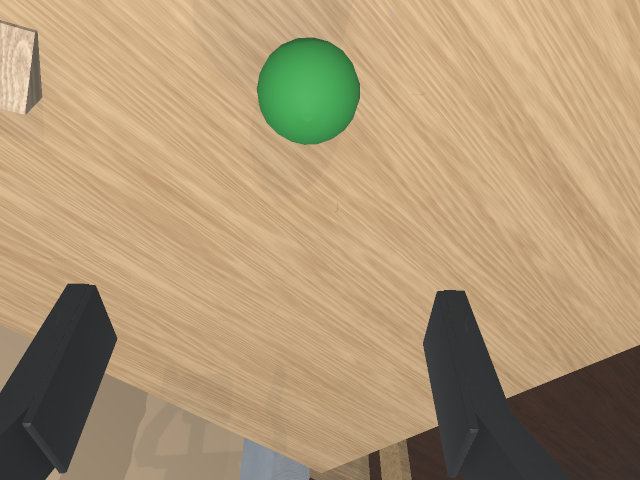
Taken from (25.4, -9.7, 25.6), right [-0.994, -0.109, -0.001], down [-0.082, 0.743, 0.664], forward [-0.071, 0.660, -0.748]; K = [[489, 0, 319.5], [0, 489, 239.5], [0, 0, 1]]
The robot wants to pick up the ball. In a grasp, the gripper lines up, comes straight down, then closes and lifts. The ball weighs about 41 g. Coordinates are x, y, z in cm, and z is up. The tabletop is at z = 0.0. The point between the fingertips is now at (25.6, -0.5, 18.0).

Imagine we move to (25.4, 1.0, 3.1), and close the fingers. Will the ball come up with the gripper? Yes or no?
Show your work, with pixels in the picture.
Open fingertips: (216, 94) and (374, 97)
Their height above the table: 3.1 cm
Way in: clear.
The fingers overlap it by 2.0 cm from their tips.
Width at the pads: 4.9 cm
Once gripped, the pads press on it about 10° from head-on.
Weight: about 41 g
Center of mass: (308, 92), 0.1 cm horizontally from the middle of where it's gripped
The pads can hold that.
Answer: Yes

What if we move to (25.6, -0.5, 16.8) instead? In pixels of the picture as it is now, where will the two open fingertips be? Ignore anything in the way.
(122, 277) and (421, 282)

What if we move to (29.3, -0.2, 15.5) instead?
(2, 240) and (283, 246)

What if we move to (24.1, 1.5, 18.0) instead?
(180, 363) and (466, 367)

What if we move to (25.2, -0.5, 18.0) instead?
(128, 313) and (448, 319)

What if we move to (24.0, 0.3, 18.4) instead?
(176, 350) and (488, 355)

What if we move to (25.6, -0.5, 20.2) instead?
(73, 395) and (446, 400)

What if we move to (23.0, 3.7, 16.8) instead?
(228, 372) and (470, 376)
